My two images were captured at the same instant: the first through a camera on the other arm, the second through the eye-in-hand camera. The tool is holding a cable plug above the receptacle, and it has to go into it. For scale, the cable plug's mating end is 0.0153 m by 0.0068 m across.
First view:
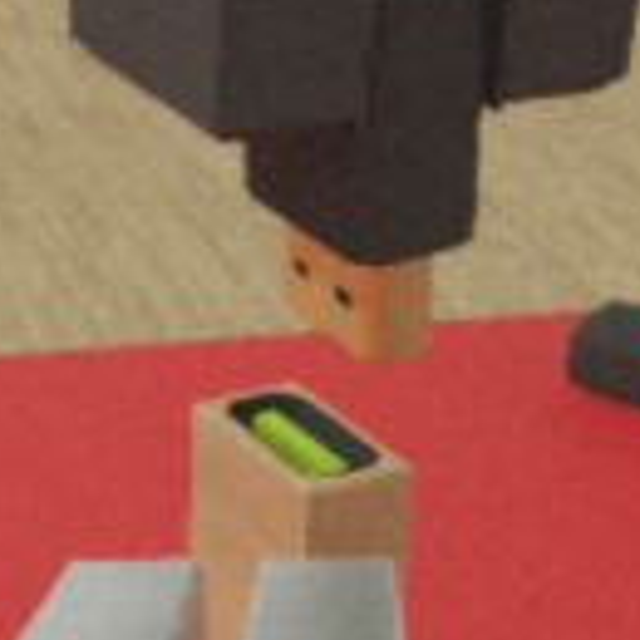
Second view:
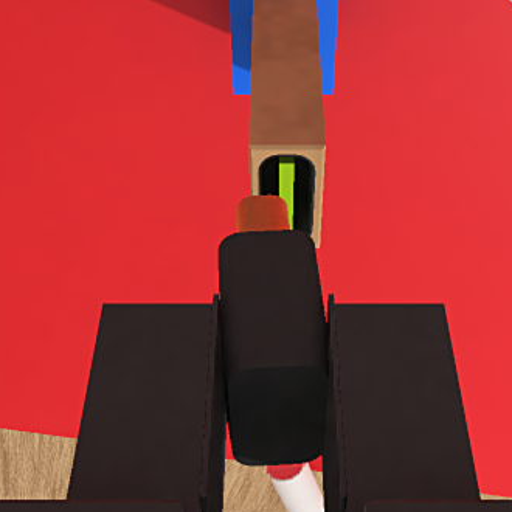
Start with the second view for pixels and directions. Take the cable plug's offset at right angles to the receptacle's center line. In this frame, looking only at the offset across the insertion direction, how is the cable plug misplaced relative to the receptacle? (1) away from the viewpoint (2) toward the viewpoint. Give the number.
2
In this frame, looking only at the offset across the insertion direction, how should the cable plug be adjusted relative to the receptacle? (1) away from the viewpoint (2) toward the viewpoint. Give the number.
1
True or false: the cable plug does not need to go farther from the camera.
False
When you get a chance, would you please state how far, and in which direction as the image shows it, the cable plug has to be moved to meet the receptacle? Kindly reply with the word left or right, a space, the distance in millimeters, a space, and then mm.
right 3.4 mm
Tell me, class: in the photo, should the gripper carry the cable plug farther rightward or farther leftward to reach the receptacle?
It should carry it farther rightward.
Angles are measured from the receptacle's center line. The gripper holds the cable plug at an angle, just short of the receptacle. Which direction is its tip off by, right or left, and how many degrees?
Left, 4 degrees
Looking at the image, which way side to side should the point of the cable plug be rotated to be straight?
Right
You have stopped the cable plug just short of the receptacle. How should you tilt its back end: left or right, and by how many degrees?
Left, 4°
